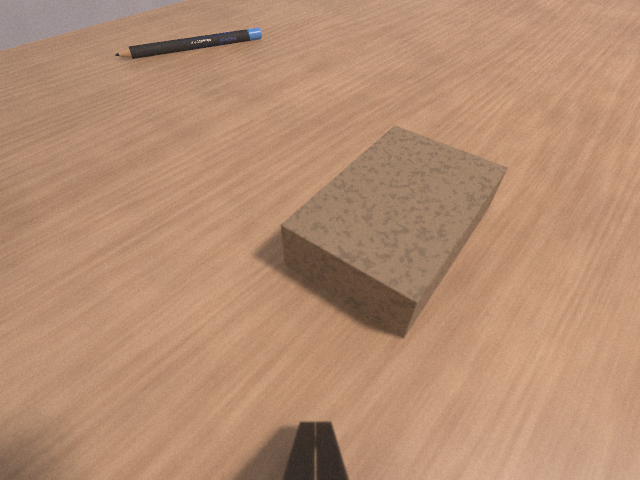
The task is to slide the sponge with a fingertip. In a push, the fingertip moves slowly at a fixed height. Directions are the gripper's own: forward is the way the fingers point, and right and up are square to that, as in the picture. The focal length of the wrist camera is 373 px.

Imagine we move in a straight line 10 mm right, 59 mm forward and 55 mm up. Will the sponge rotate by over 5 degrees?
Yes

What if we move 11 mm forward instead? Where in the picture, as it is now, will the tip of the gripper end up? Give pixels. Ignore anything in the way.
[315, 409]
